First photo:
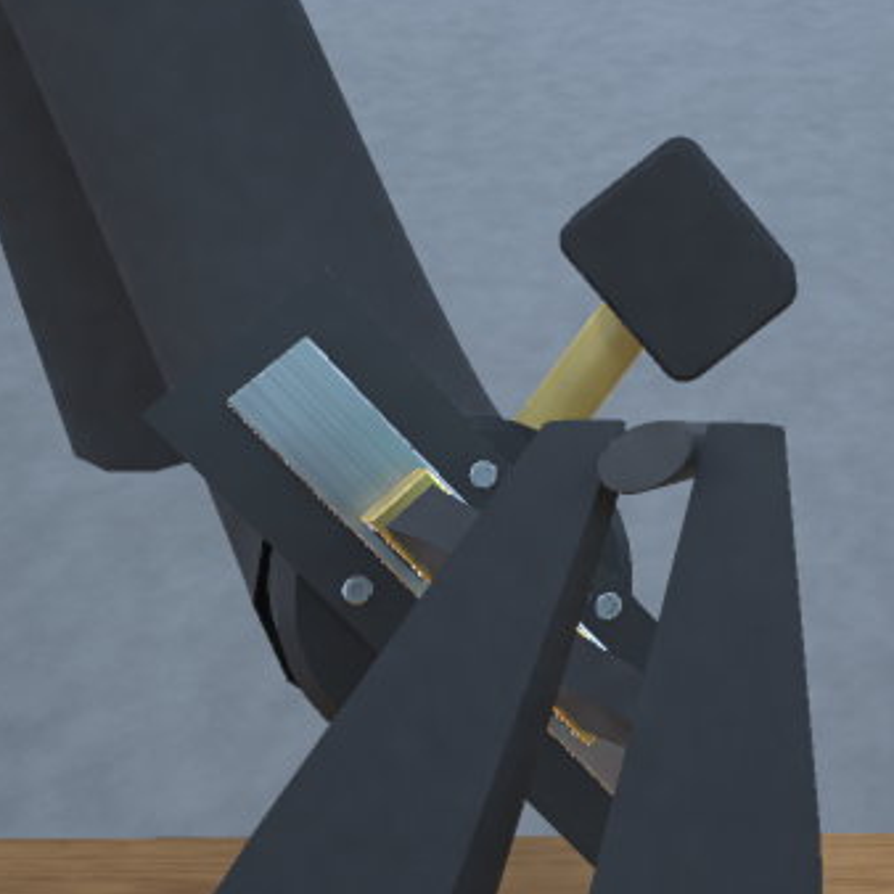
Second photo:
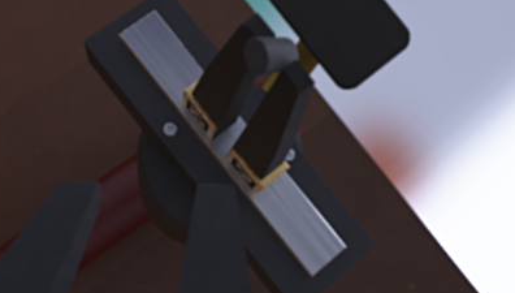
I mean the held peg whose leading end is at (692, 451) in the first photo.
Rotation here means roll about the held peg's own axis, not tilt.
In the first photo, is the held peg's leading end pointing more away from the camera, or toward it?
Away
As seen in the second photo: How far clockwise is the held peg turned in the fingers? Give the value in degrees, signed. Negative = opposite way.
28
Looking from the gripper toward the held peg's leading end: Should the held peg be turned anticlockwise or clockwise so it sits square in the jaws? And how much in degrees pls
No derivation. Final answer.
Clockwise, 28°
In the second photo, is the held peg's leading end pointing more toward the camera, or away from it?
Toward
